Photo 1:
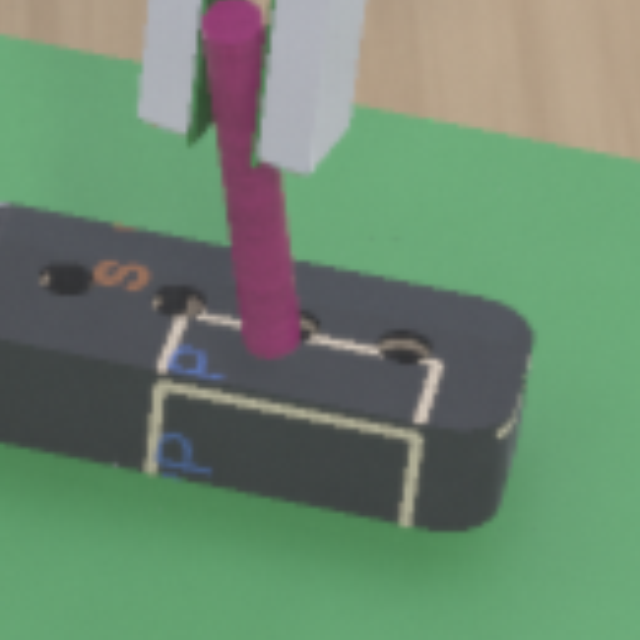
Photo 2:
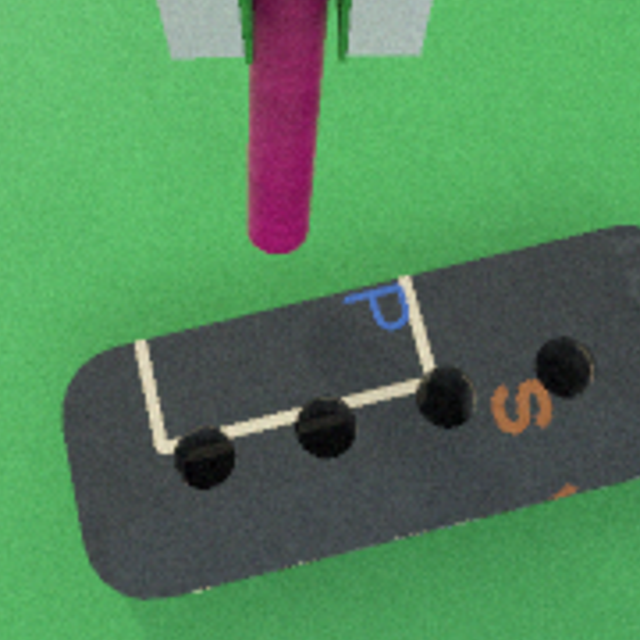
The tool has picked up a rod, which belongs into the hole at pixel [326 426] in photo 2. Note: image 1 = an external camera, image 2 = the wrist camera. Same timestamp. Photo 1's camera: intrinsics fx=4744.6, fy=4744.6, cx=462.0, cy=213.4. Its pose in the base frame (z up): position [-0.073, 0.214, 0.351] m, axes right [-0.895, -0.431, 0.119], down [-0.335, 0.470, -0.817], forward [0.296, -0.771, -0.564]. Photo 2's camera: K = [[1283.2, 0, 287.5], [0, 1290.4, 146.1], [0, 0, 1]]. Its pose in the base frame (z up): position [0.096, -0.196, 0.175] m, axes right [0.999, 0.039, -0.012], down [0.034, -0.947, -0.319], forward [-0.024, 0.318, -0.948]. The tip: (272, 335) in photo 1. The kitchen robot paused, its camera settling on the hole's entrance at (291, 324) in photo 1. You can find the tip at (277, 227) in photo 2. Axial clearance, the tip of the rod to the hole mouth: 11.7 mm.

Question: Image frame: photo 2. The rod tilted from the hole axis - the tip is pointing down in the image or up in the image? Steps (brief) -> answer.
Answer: Tip at (277, 227)
30 mm back along its center line: (288, 26)
If it were straight, that would be at (270, 126)
The difference has a component of 106.6 px up in the image
At about 11.83 px/mm, that's 106.6 / 11.83 = 9.0 mm
Its back end leans asin(9.0 / 30) = 17° that way, so its tip points down in the image
Answer: Down
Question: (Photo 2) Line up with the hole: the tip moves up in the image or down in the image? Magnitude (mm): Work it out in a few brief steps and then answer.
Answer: Tip at (277, 227), hole at (326, 426)
Gap along the axis ≈ 11.7 mm
Pushed straight in, it lands at (279, 255)
Its miss has a component of 171.1 px up in the image
Scale that way ≈ 9.44 px/mm
Offset = 171.1 / 9.44 = 18.1 mm
Answer: Down, 18.1 mm
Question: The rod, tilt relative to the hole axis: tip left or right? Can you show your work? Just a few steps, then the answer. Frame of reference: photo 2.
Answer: Tip at (277, 227)
30 mm back along its center line: (288, 26)
If it were straight, that would be at (270, 126)
The difference has a component of 17.8 px right
At about 12.64 px/mm, that's 17.8 / 12.64 = 1.4 mm
Its back end leans asin(1.4 / 30) = 3° that way, so its tip points left
Answer: Left
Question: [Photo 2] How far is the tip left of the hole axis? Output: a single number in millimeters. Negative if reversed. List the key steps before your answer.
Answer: Tip at (277, 227), hole at (326, 426)
Gap along the axis ≈ 11.7 mm
Pushed straight in, it lands at (279, 255)
Its miss has a component of 45.9 px left
Scale that way ≈ 9.43 px/mm
Offset = 45.9 / 9.43 = 4.9 mm
Answer: 4.9
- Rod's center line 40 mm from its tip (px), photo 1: (240, 86)
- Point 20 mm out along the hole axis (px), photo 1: (309, 177)
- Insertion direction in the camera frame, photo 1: [-0.12, 0.82, 0.56]
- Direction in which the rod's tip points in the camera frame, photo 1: [0.05, 0.65, 0.76]
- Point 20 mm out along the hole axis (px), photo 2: (330, 401)
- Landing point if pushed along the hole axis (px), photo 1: (261, 422)
